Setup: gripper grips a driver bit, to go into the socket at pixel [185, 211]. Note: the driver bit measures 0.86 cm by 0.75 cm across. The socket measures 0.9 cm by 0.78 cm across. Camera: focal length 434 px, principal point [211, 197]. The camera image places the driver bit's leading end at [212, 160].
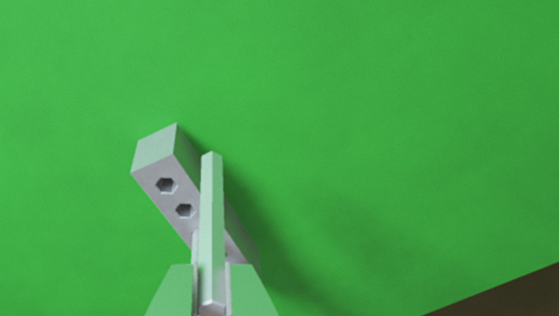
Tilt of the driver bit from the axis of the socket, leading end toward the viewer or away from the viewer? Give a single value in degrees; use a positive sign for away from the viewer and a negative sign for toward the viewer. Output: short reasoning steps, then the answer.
If it were straight, the driver bit would be seen about 34° from end-on
It's seen about 34° from end-on
Its tail end leans 34 - 34 = 0°
=> 0
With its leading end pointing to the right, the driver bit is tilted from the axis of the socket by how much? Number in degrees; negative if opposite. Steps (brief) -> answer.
Leading end at [212, 160]
50 mm back along its center line: [211, 258]
If it were straight, that would be at [211, 258]
The difference has a component of 0.0 px to the right
At about 3.49 px/mm, that's 0.0 / 3.49 = 0.0 mm
Its tail end leans asin(0.0 / 50) = 0° that way
=> 0
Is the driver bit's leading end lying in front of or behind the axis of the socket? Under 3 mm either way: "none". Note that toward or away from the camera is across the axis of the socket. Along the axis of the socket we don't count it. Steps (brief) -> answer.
Leading end at [212, 160], socket at [185, 211]
Gap along the axis ≈ 9.5 mm
Pushed straight in, it lands at [212, 146]
Its miss has a component of 65.5 px toward the viewer
Scale that way ≈ 1.92 px/mm
Offset = 65.5 / 1.92 = 34.1 mm
=> In front
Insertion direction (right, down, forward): [0.00, -0.63, 0.78]
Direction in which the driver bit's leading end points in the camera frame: [0.00, -0.63, 0.78]
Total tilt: 0 deg
